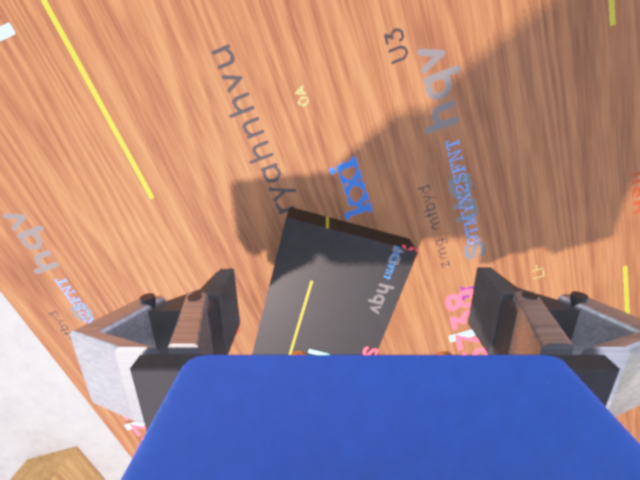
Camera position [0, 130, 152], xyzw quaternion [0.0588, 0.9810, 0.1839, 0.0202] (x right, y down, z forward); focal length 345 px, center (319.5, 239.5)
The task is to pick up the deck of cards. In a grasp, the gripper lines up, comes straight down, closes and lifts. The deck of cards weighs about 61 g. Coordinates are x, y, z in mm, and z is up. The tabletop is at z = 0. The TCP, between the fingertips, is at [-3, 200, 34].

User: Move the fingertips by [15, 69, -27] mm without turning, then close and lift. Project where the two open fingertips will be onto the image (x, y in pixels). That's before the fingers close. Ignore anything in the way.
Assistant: [249, 384] and [418, 384]

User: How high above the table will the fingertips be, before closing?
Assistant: 7 mm

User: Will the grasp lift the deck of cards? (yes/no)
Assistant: no
